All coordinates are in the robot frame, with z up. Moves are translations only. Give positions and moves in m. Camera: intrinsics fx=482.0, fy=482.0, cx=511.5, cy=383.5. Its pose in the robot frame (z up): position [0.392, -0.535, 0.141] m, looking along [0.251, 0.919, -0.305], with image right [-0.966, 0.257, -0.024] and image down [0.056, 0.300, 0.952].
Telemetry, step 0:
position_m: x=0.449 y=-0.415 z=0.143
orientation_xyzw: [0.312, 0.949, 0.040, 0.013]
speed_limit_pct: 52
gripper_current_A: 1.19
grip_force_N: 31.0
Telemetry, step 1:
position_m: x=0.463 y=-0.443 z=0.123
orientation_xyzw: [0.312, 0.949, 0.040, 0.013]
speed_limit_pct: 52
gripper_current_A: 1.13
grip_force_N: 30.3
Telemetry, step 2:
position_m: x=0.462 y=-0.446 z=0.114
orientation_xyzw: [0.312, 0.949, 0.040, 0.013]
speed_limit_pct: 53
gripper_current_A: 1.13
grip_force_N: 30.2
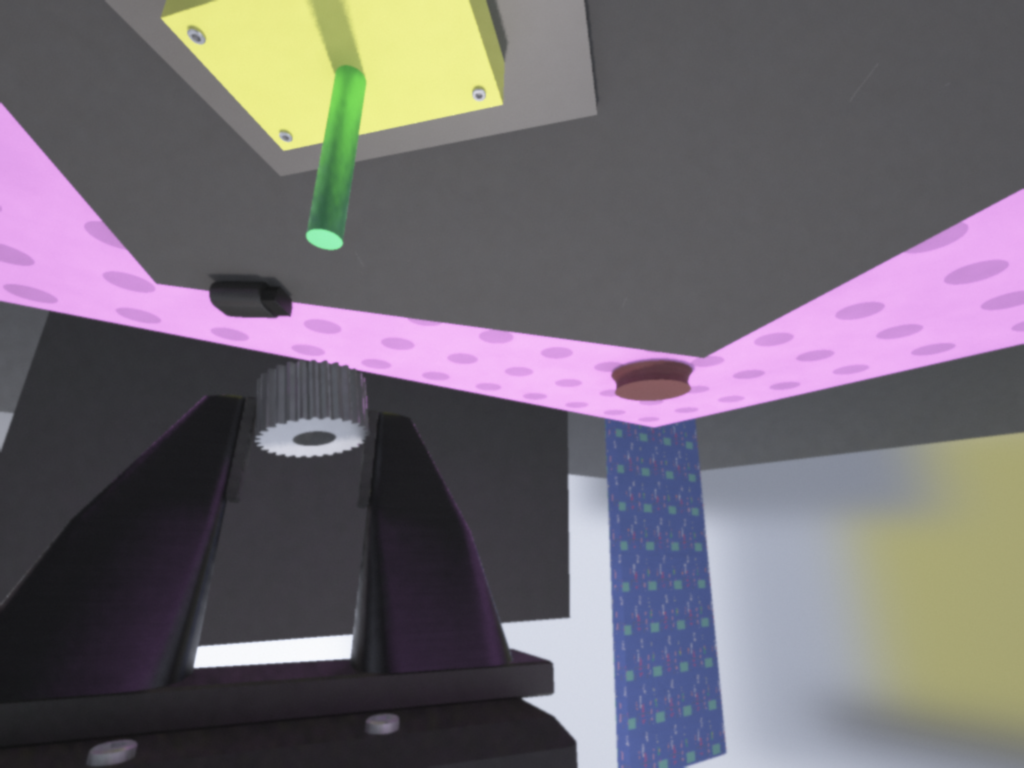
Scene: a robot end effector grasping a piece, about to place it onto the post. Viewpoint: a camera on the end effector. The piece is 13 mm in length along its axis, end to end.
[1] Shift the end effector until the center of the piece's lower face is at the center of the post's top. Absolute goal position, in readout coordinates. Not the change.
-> x=0.464 y=-0.448 z=0.077
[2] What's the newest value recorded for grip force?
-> 30.2 N
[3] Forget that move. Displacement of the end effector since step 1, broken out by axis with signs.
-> x=-0.001 y=-0.003 z=-0.009
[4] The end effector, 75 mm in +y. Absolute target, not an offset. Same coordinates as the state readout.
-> x=0.462 y=-0.371 z=0.114
